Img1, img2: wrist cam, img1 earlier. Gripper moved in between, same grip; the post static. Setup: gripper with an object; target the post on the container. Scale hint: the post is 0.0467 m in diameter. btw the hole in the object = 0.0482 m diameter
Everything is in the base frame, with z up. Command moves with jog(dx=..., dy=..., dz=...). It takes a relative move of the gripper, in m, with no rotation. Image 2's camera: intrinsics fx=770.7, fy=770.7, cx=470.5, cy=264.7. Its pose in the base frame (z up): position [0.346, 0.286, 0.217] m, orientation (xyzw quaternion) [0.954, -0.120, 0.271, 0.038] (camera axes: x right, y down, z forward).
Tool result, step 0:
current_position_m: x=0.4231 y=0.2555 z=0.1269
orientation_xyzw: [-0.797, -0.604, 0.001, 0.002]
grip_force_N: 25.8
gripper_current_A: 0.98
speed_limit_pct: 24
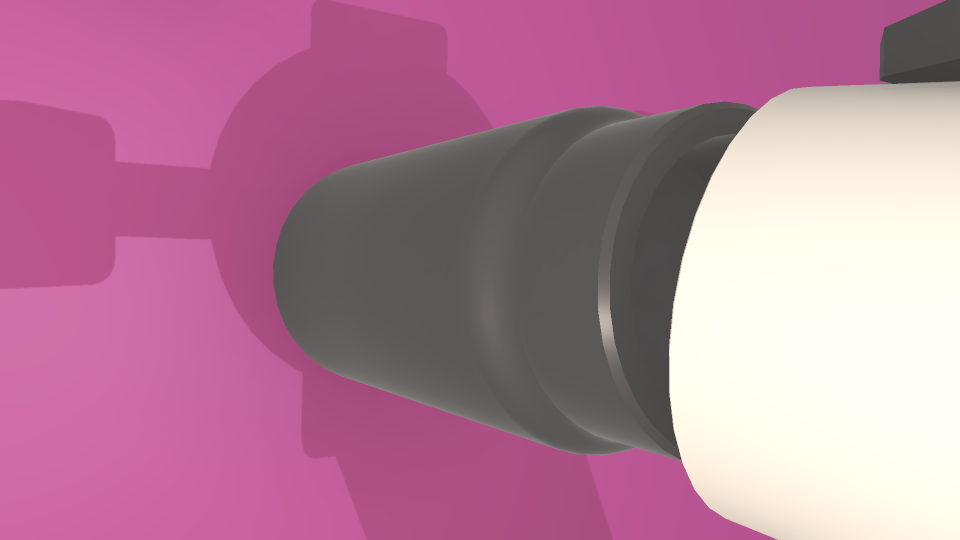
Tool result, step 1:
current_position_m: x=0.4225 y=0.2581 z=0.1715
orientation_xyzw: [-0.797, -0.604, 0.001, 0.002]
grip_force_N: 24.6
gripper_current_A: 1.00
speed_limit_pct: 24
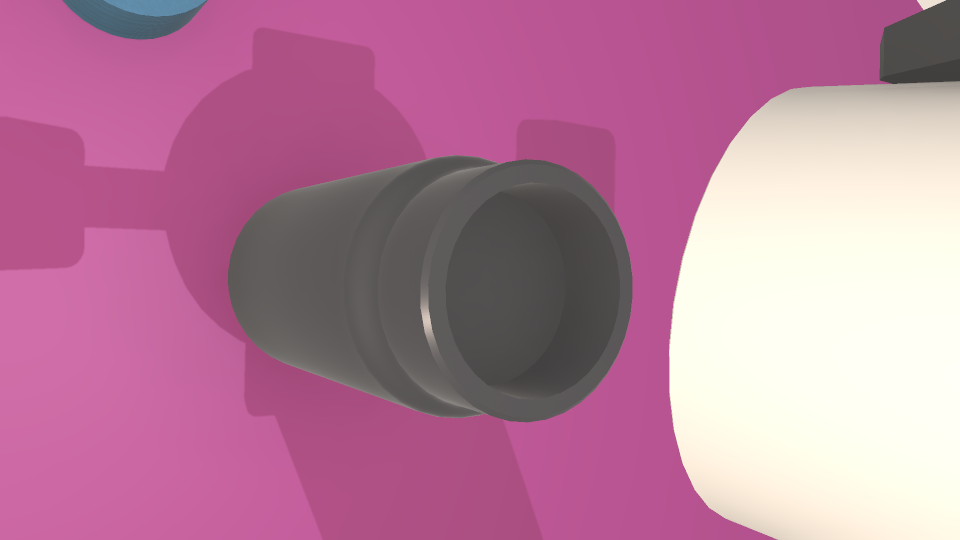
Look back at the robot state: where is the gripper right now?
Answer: x=0.4225 y=0.2581 z=0.1715
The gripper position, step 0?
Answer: x=0.4231 y=0.2555 z=0.1269
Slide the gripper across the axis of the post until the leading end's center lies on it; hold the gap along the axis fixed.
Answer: jog(dx=0.0001, dy=0.0002, dz=0.0000)
